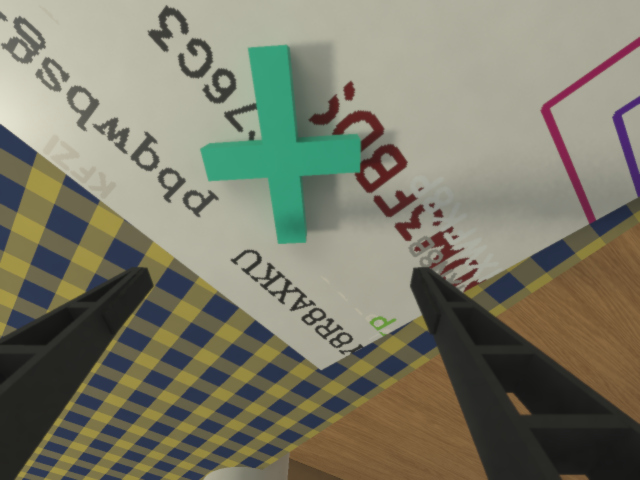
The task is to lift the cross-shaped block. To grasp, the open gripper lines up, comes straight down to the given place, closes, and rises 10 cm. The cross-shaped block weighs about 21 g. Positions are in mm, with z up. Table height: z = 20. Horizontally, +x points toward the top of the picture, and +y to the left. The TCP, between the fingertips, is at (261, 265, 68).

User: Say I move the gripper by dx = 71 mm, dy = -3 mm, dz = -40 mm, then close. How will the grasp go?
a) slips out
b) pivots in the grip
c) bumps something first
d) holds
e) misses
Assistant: d
